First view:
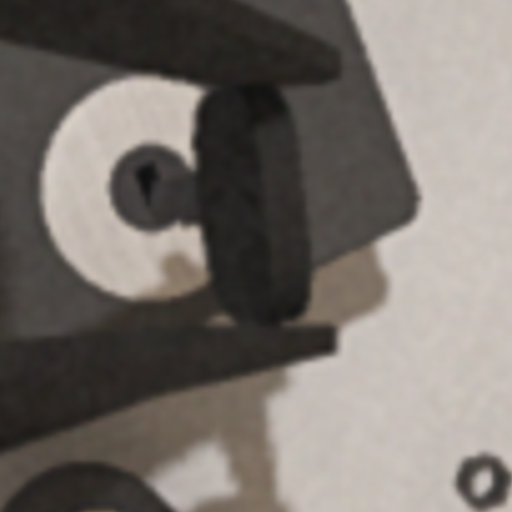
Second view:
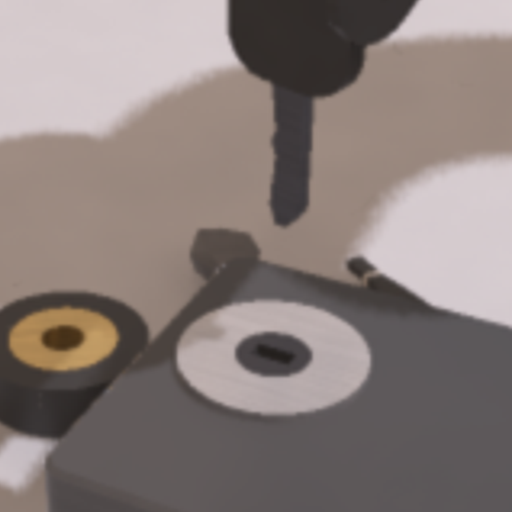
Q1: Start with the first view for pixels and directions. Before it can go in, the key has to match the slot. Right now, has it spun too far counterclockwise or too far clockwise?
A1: clockwise
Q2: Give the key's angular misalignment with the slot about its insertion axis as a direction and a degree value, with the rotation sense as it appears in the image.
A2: clockwise 16 deg
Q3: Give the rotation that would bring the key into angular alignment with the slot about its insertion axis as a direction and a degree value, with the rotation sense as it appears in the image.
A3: anticlockwise 16 deg
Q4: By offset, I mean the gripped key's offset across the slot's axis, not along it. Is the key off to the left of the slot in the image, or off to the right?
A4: It's off to the left.
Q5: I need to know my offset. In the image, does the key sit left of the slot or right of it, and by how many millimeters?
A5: Left of it, 3.7 mm
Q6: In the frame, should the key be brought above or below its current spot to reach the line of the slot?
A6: Above
